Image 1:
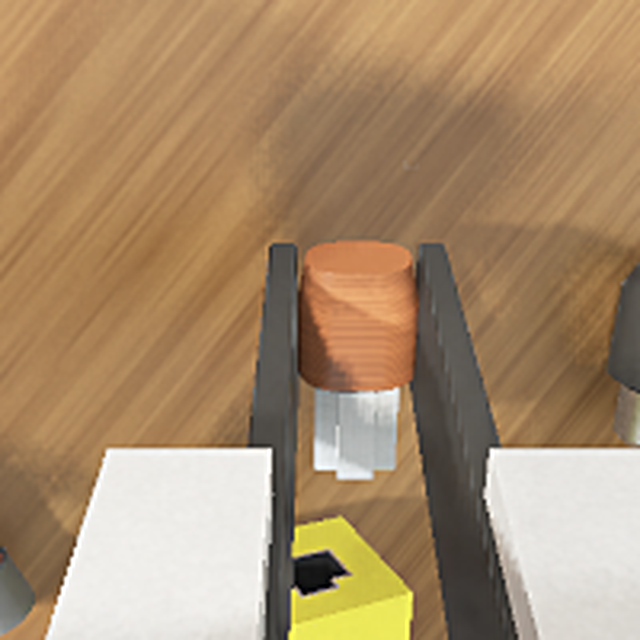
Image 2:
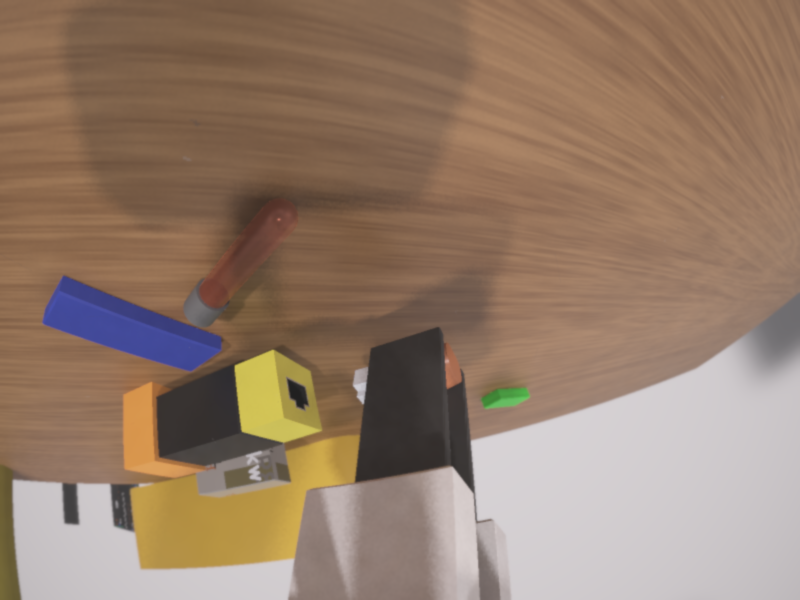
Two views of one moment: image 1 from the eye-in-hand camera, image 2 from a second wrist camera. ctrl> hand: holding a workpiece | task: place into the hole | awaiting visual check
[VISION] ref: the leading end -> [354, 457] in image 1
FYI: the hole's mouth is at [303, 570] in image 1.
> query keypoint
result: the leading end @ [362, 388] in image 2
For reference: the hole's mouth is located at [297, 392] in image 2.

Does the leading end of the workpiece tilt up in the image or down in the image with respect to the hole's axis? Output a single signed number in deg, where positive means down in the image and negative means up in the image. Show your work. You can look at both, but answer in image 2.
Leading end at [362, 388]
30 mm back along its center line: [446, 364]
If it were straight, that would be at [445, 356]
The difference has a component of 7.2 px down in the image
At about 3.13 px/mm, that's 7.2 / 3.13 = 2.3 mm
Its rear end leans asin(2.3 / 30) = 4° that way, so its leading end points up in the image
=> -4
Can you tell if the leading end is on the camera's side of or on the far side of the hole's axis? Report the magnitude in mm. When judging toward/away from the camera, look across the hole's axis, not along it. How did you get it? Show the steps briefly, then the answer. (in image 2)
Image 2: leading end at [362, 388], hole at [297, 392]
Image 1: leading end at [354, 457], hole at [303, 570]
Let g be the gap along the axis, d the offset away from image 2's camera, and s the offset downward in image 2
s ≈ 6.2 mm
In image 2 it looks 20.6 mm out along the axis: 0.9 g + 0.44 d - 0.01 s = 20.6
In image 1 it looks 6.9 mm across the axis (right is positive): 0.67 d + 0.75 s = 6.9
Solving: g = 21.3 mm, d = 3.4 mm
=> far side, 3.4 mm
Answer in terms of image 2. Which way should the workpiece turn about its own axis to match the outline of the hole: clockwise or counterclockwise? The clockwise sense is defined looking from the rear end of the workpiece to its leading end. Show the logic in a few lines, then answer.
Across its leading end, its midline runs from [360, 398] to [363, 378]
Matched to the hole, that would run from [363, 401] to [360, 376]
So it's rolled about 26° clockwise
=> counterclockwise
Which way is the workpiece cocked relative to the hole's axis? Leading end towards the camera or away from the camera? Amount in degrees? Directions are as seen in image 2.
away, 8°
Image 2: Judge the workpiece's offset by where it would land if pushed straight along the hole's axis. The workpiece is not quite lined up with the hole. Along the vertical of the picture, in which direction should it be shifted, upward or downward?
Upward
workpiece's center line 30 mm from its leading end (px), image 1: [358, 275]
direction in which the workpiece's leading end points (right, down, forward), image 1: [0.00, 0.86, 0.50]
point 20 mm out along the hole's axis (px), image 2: [348, 373]
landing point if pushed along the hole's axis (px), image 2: [308, 407]
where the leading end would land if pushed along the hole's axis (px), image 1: [347, 578]
